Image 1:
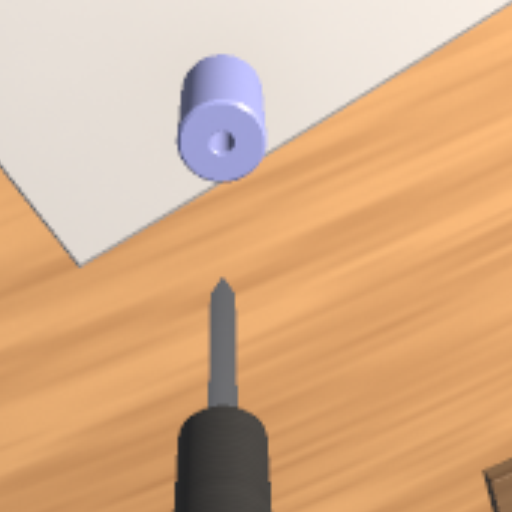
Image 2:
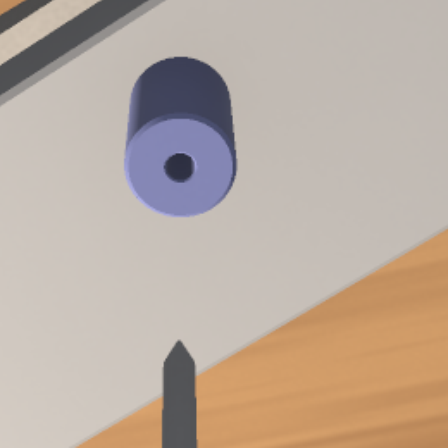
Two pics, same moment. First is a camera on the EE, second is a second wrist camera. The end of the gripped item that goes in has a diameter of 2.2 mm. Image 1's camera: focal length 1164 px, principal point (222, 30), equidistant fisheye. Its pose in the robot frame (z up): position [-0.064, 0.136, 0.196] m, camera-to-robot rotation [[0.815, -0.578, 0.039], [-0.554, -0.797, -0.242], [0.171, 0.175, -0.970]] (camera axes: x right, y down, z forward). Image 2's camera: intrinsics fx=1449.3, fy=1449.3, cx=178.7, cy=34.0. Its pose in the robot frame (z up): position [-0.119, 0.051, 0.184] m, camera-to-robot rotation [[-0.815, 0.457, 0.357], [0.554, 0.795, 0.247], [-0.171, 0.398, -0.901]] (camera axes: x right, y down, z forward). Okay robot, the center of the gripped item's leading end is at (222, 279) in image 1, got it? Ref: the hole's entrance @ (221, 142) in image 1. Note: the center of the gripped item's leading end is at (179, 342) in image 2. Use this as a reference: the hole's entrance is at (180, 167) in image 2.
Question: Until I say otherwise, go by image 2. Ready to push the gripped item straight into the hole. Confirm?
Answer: Yes. It's lined up and straight, so push it straight in.
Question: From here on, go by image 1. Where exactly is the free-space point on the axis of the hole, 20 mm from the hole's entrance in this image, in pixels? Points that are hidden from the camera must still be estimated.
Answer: (221, 219)
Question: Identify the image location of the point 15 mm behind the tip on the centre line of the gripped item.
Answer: (222, 371)
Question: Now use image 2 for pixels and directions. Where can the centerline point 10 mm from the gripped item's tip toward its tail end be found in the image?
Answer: (179, 420)
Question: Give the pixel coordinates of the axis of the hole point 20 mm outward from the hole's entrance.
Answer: (180, 264)
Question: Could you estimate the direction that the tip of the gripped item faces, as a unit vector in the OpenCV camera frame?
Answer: [0.00, -0.30, 0.95]
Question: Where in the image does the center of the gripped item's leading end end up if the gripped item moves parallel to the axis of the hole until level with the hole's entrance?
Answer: (179, 167)
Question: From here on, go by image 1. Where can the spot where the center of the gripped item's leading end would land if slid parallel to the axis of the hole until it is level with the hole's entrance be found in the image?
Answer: (222, 142)
